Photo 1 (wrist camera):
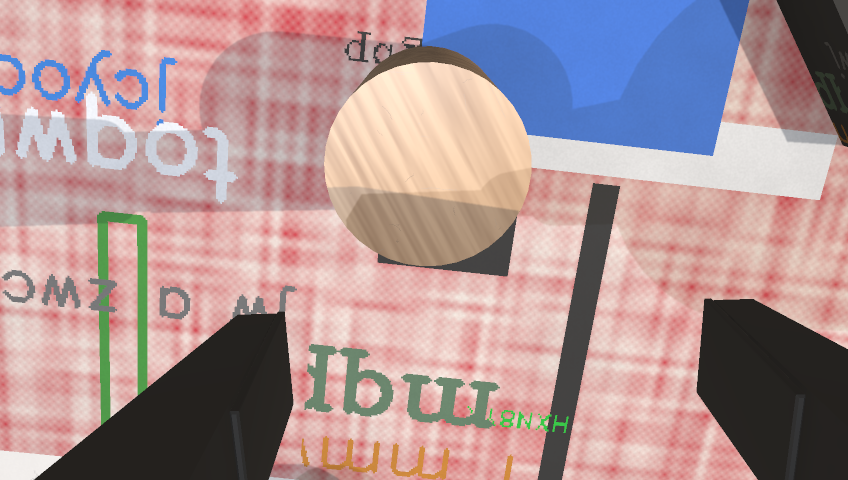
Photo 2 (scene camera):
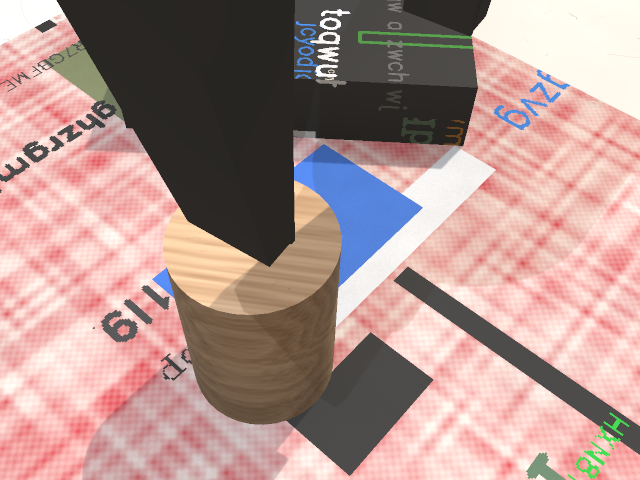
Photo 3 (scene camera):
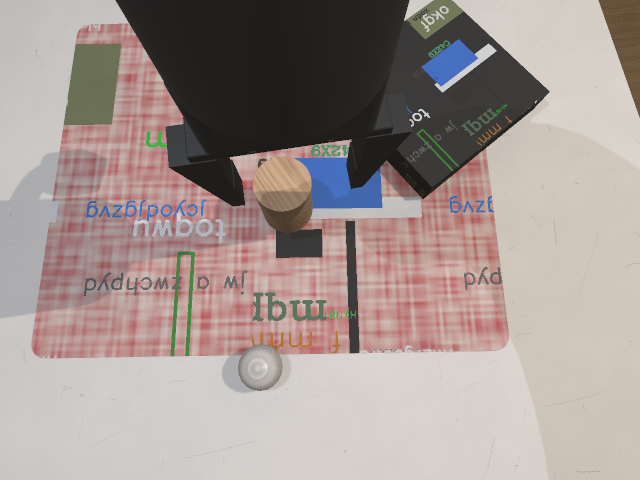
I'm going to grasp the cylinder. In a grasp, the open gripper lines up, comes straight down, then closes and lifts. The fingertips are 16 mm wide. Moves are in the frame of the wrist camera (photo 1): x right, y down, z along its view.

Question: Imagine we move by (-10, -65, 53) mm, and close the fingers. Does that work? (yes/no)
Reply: no
